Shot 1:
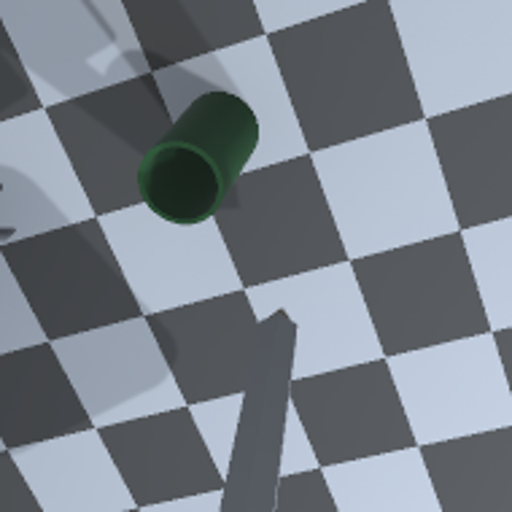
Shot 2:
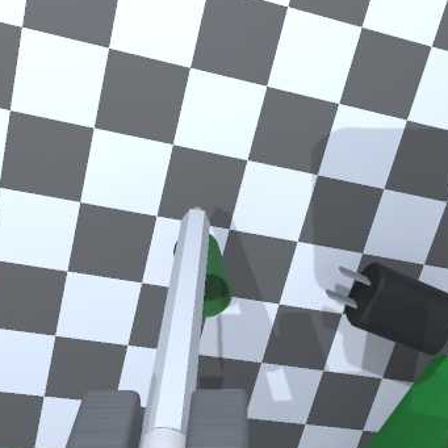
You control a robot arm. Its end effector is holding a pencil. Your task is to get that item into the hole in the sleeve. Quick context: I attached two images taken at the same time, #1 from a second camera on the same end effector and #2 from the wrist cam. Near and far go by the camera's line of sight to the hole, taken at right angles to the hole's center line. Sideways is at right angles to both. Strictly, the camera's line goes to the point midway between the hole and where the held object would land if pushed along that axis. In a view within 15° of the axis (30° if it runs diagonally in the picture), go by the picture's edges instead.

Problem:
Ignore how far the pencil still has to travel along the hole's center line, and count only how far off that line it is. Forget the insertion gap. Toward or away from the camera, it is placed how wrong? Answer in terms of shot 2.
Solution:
Too much toward the camera
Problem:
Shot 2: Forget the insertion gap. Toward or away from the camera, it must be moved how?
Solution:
Away from the camera
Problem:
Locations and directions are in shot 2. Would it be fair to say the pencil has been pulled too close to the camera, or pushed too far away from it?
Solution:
pulled
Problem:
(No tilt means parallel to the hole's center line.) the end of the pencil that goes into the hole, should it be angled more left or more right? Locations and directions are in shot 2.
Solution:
left
